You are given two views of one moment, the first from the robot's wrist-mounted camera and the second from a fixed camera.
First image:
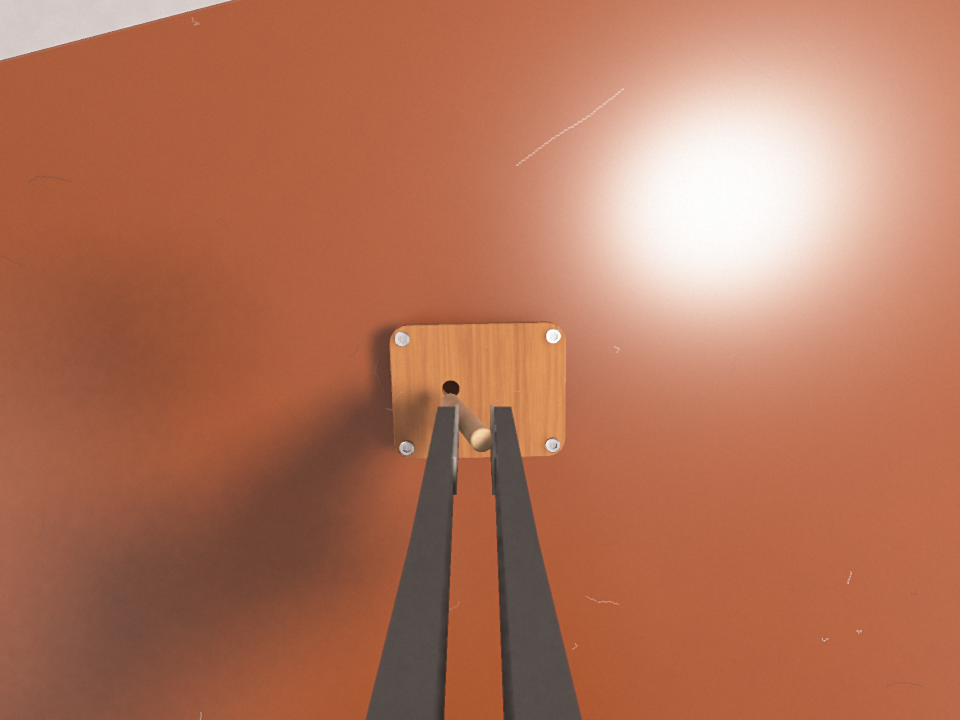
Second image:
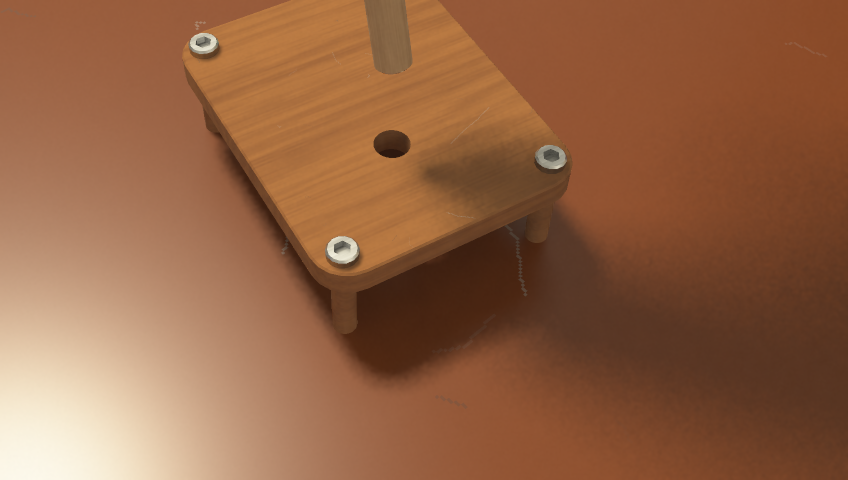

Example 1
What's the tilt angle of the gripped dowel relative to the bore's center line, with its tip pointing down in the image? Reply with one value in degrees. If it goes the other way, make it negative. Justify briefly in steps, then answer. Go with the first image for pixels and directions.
Tip at x=449, y=402
30 mm back along its center line: x=467, y=423
If it were straight, that would be at x=445, y=426
The difference has a component of 2.1 px up in the image
At about 2.94 px/mm, that's 2.1 / 2.94 = 0.7 mm
Its tail end leans asin(0.7 / 30) = 1° that way, so its tip points down in the image
So: +1
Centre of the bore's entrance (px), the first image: x=450, y=388
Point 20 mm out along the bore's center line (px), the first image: x=448, y=401
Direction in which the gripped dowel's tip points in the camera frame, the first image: [-0.25, -0.14, 0.96]
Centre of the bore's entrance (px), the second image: x=392, y=143
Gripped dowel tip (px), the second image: x=393, y=64
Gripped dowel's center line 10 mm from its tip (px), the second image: x=386, y=17
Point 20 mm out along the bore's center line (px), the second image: x=393, y=71
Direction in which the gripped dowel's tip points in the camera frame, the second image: [0.10, 0.74, 0.66]
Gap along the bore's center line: 21.2 mm
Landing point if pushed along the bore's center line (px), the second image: x=391, y=141
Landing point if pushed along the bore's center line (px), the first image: x=452, y=389
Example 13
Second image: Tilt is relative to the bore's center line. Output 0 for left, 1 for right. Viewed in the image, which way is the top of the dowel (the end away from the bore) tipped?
0
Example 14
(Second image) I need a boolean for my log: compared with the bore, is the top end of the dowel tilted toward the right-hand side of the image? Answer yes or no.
no
